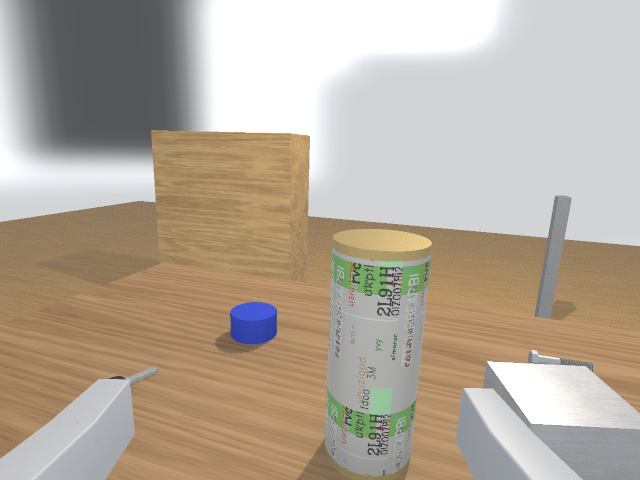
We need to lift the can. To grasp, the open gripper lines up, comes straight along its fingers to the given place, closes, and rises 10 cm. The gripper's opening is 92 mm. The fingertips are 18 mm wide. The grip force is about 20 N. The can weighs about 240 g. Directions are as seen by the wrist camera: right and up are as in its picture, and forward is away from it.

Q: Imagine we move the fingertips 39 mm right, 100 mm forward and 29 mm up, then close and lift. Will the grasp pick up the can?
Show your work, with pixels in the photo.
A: Open fingertips: (294, 272) and (464, 277)
Their height above the table: 115 mm
Way in: clear.
The fingers overlap it by 21 mm from their tips.
Width at the pads: 50 mm
Once gripped, the pads press on it about 10° from head-on.
Weight: about 240 g
Center of mass: (373, 350)
The pads can hold that.
Answer: Yes

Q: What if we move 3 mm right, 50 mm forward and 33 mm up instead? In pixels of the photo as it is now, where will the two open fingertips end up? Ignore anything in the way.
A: (200, 273) and (423, 279)

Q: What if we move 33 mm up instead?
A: (132, 288) and (458, 297)
